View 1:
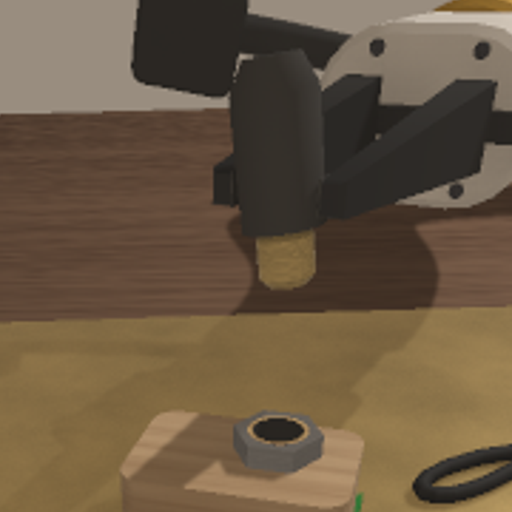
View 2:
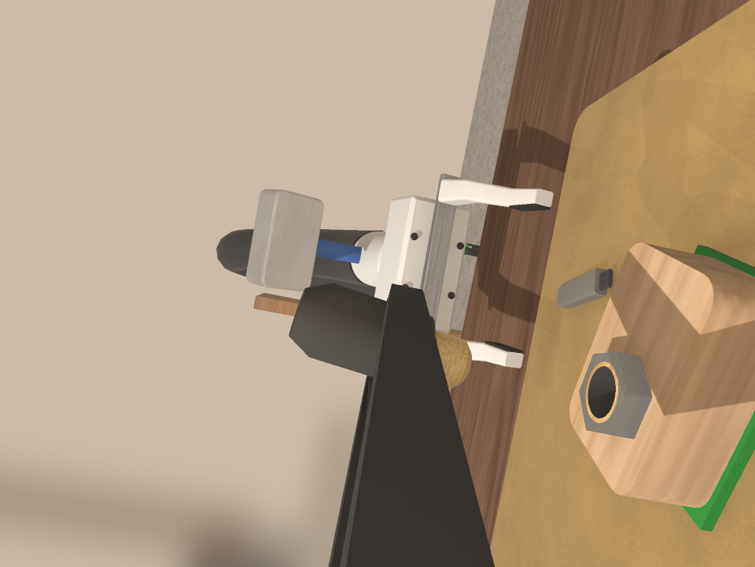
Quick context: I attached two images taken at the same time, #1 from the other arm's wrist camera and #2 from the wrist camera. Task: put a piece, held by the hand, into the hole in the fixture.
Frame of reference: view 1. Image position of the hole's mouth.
(278, 430)
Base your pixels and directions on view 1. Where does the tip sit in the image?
(288, 283)
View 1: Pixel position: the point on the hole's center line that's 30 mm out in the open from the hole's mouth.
(285, 330)
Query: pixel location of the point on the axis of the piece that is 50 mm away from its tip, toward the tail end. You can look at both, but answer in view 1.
(271, 58)
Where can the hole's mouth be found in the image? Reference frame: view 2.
(601, 392)
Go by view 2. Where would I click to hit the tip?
(463, 366)
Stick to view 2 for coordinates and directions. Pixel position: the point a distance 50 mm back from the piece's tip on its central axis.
(299, 312)
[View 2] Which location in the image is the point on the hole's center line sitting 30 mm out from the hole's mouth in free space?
(504, 374)
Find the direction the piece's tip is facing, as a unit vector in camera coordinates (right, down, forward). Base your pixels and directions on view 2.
[0.93, 0.32, 0.17]
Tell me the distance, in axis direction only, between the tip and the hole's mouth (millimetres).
42.6 mm
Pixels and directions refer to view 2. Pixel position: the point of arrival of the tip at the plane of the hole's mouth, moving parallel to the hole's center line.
(601, 392)
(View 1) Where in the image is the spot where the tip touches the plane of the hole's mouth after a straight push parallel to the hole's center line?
(278, 430)
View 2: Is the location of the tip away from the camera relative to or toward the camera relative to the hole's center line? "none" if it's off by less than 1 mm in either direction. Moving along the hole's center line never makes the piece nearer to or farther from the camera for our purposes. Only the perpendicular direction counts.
none
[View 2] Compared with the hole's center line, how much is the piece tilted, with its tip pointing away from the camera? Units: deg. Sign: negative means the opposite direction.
6
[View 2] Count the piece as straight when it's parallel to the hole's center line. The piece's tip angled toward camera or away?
away
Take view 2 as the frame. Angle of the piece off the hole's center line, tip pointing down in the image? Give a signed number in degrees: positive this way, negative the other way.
7
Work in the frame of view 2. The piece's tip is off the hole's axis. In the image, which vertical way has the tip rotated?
Down
